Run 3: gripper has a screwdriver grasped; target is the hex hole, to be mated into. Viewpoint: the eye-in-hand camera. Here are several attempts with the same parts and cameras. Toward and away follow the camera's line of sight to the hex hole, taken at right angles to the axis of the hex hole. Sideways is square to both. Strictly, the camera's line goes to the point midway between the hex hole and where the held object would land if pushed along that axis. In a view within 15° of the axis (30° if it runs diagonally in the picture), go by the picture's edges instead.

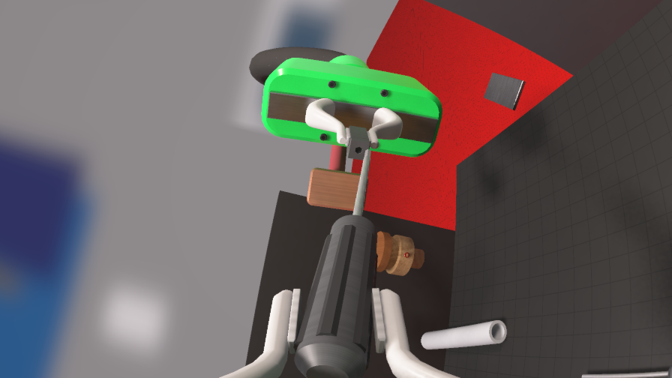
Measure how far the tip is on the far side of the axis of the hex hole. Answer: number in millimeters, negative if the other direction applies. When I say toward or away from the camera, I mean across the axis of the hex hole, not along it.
1
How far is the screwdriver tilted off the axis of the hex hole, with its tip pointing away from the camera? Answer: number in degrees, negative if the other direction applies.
4
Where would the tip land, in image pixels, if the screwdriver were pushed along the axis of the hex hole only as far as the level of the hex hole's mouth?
(368, 151)
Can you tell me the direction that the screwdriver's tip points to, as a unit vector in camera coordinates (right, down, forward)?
[0.14, -0.43, 0.89]

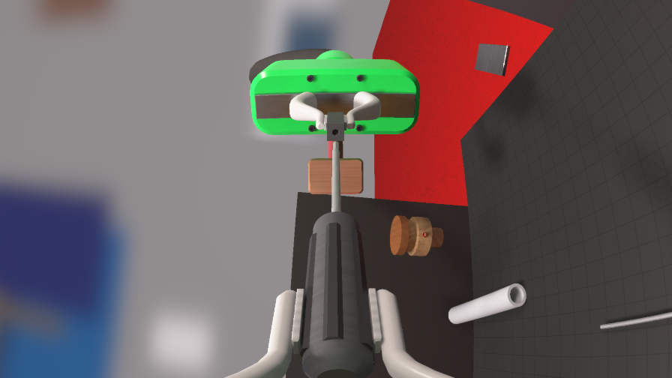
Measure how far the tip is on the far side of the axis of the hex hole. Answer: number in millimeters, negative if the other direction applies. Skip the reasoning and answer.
0
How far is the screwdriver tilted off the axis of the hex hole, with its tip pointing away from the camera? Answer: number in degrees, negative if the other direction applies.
0
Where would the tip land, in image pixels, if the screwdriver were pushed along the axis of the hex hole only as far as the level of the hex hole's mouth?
(335, 132)
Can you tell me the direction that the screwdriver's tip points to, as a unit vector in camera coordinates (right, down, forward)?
[0.00, -0.47, 0.88]

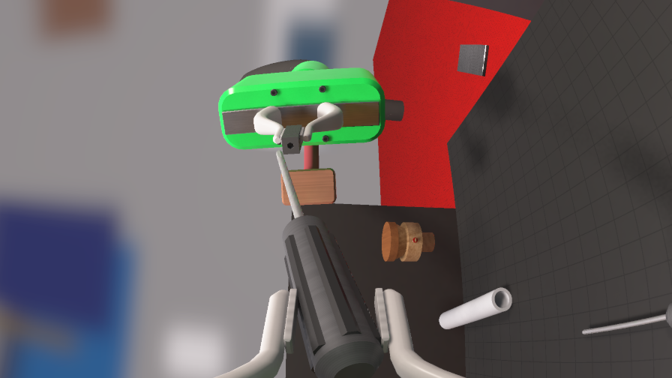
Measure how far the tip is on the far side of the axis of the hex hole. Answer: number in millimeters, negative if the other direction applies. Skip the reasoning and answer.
-2
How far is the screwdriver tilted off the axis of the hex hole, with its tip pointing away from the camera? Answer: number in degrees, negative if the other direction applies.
6
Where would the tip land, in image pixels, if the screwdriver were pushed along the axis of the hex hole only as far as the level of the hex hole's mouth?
(284, 139)
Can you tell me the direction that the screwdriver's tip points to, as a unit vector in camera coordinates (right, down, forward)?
[-0.25, -0.42, 0.87]

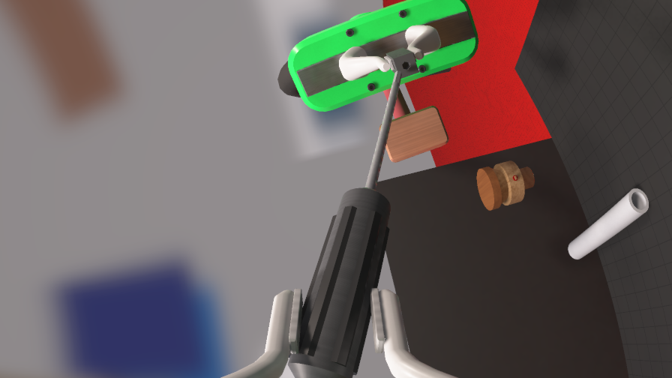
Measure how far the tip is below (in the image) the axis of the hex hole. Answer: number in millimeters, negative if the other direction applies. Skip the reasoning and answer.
3
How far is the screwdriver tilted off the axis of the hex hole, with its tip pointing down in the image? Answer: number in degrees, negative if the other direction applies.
-21
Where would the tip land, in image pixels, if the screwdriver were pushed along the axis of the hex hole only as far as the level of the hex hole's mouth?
(397, 72)
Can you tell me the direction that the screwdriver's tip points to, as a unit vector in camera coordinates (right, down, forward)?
[0.25, -0.73, 0.63]

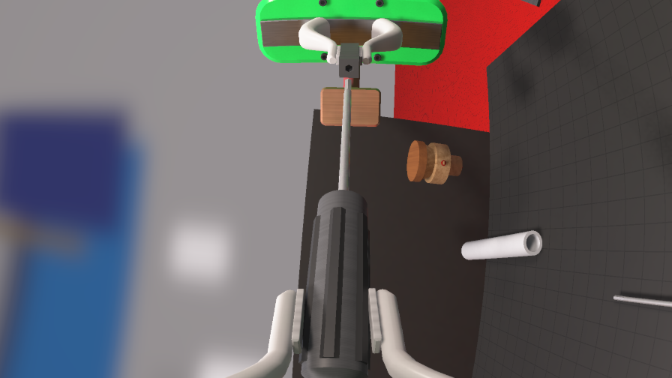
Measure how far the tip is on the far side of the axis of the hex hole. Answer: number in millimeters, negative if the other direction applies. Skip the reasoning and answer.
2
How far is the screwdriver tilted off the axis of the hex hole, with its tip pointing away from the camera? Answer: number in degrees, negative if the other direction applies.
-3
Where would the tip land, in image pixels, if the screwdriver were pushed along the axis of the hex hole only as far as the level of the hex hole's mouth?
(348, 72)
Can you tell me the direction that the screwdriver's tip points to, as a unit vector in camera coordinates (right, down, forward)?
[0.05, -0.71, 0.70]

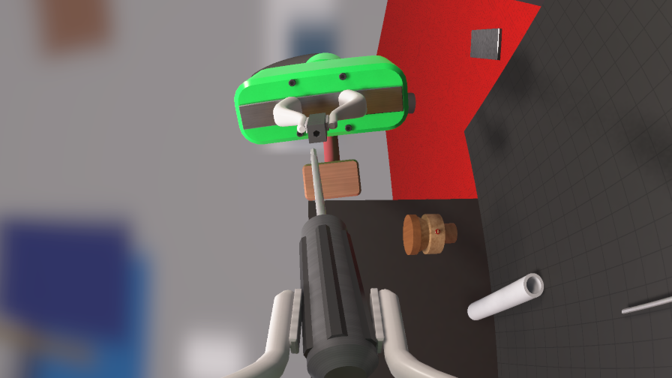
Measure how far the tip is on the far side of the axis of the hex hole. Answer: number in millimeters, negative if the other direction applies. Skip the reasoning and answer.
5
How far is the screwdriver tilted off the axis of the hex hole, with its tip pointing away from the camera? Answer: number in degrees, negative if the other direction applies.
2
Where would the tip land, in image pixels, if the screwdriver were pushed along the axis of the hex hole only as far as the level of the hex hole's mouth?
(314, 142)
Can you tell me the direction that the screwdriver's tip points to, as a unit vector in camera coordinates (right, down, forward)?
[-0.10, -0.43, 0.89]

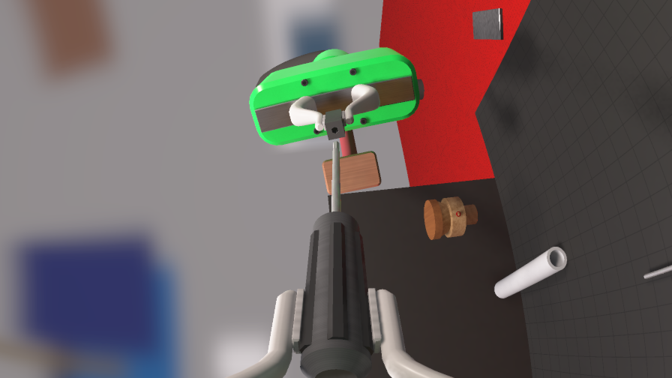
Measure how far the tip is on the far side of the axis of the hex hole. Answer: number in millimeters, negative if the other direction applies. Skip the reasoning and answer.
1
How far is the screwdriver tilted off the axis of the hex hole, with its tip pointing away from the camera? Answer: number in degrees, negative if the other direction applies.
0
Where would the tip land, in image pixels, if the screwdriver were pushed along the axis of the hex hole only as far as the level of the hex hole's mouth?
(335, 131)
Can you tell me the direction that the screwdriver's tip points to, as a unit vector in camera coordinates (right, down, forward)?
[0.00, -0.47, 0.88]

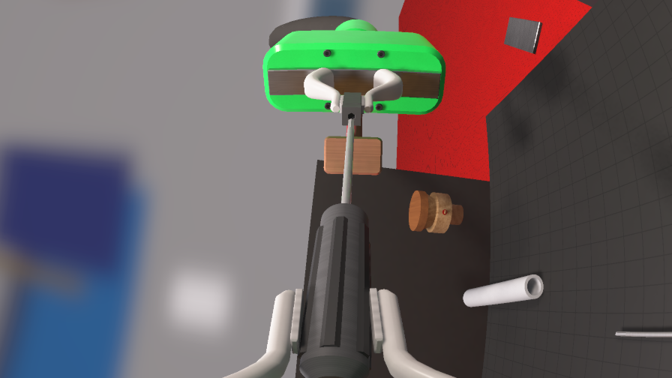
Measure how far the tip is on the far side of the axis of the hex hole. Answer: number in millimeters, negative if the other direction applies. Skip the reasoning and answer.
0
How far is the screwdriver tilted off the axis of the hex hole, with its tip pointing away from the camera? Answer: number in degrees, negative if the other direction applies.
0
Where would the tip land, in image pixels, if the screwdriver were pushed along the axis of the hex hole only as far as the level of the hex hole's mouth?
(351, 116)
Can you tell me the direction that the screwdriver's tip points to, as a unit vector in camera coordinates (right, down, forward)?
[0.06, -0.56, 0.82]
